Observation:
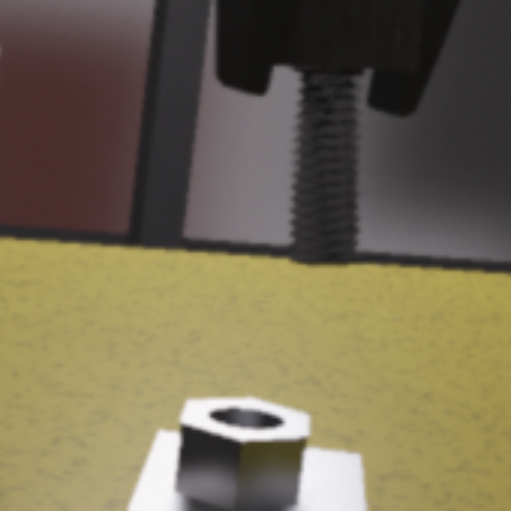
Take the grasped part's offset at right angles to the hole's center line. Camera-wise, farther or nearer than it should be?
Nearer
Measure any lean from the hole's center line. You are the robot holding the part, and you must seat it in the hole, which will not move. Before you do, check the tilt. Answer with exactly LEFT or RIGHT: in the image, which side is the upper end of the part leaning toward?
LEFT
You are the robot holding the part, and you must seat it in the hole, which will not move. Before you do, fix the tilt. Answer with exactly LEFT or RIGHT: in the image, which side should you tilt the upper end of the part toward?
RIGHT
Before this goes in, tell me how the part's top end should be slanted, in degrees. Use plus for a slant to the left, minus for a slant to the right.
-6.1°
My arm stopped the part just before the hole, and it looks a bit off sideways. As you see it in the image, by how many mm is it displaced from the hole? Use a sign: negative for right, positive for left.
-9.3 mm
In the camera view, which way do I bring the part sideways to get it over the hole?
To the left
